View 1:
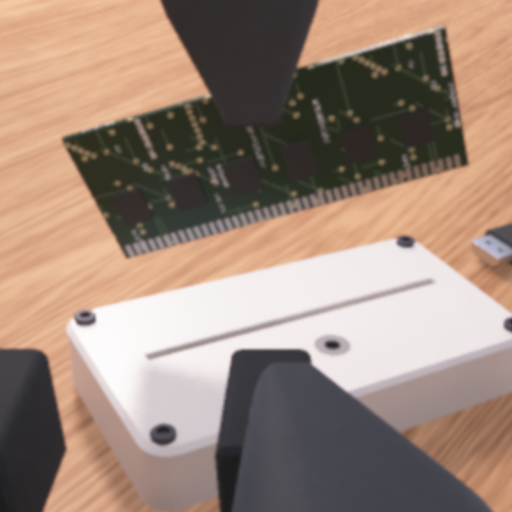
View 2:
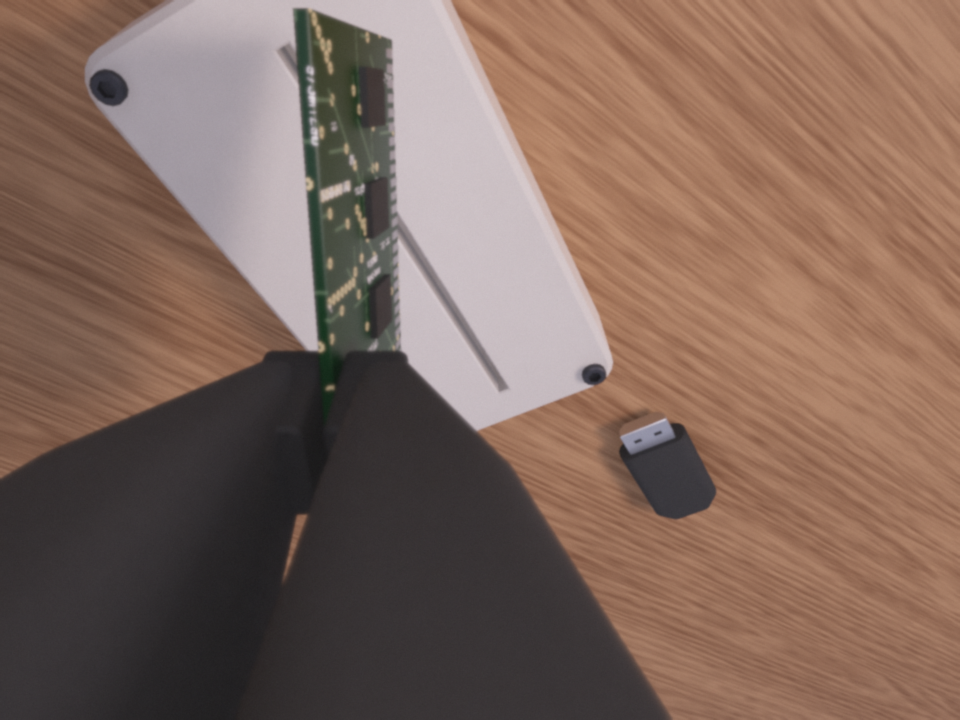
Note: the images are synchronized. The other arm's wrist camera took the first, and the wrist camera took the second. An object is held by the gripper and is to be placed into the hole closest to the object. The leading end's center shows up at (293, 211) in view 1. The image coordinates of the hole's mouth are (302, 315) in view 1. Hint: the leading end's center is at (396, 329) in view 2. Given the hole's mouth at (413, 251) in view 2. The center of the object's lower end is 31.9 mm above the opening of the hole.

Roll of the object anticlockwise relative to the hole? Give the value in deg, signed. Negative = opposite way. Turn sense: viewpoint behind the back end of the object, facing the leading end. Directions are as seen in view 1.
-26
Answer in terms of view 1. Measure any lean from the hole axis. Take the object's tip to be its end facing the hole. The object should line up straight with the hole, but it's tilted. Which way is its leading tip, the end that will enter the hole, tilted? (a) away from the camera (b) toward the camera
a
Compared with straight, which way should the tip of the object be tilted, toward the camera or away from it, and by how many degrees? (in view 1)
Toward the camera, 11°
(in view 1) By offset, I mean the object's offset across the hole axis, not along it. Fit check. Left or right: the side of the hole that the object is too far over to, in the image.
Left
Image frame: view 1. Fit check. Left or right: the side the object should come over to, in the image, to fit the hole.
Right
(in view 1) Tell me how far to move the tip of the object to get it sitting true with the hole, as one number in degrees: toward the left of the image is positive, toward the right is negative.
18°
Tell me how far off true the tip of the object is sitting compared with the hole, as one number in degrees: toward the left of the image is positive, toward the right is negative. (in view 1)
-18°
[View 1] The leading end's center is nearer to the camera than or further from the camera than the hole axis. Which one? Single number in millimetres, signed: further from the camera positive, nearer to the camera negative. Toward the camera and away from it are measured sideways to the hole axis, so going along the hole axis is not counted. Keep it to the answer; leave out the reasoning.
-2
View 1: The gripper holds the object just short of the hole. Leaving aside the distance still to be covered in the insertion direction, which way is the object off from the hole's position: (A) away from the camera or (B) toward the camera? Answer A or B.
B
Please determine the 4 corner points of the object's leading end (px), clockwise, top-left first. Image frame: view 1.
(134, 253), (459, 164), (460, 168), (134, 257)
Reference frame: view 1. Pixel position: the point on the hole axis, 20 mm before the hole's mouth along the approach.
(306, 250)
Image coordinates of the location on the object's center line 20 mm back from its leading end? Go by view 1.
(270, 144)
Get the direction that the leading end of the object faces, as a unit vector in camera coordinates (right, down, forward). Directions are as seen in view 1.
[0.25, 0.66, 0.71]
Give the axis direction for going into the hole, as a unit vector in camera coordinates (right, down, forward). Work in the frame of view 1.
[-0.07, 0.81, 0.59]
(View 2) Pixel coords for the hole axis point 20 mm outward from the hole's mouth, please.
(411, 307)
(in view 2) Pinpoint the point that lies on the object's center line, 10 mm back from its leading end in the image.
(382, 348)
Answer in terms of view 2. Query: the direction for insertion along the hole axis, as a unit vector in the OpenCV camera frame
[-0.05, -0.64, 0.77]
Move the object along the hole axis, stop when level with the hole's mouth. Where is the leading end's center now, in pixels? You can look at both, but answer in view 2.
(402, 234)
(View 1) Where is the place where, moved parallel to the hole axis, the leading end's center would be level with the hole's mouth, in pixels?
(287, 318)
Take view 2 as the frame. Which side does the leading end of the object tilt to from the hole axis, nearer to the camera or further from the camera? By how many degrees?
Further, 18°
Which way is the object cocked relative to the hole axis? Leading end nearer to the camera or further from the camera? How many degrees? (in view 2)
Further, 18°
